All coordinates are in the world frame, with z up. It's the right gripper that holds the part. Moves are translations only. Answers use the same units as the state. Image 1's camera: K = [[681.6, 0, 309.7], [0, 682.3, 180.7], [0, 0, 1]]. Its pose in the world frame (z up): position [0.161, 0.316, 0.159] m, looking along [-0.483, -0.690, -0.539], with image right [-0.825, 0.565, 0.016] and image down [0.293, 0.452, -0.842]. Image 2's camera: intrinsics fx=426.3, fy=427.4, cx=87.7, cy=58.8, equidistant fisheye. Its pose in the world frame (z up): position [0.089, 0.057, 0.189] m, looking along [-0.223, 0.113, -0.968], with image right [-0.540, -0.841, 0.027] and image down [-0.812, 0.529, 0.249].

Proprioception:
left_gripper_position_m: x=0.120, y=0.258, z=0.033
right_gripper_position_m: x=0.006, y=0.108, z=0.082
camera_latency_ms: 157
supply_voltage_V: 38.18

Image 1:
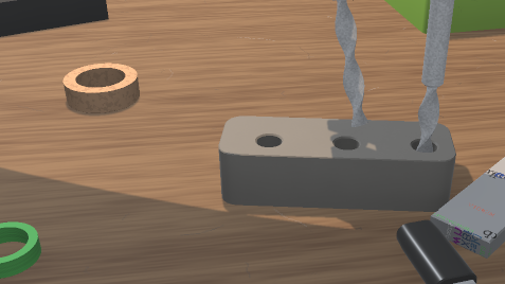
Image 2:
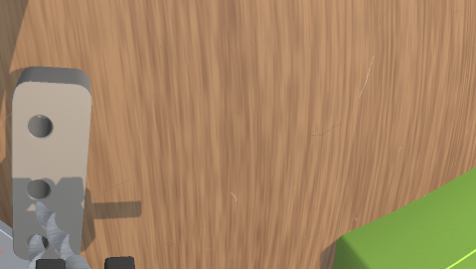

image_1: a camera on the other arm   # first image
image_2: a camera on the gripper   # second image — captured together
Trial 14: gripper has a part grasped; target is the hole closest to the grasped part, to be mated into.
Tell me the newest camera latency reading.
157 ms

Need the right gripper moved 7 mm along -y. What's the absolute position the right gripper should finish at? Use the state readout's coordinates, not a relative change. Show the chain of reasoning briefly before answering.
Now at x=0.006, y=0.108, z=0.082
Move by x=0.000, y=-0.007, z=0.000
x: 0.006 + 0.000 = 0.006
y: 0.108 - 0.007 = 0.101
z: 0.082 + 0.000 = 0.082
Final answer: x=0.006, y=0.101, z=0.082

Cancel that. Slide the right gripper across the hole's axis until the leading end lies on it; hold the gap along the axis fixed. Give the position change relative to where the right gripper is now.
x=0.005, y=-0.001, z=0.000
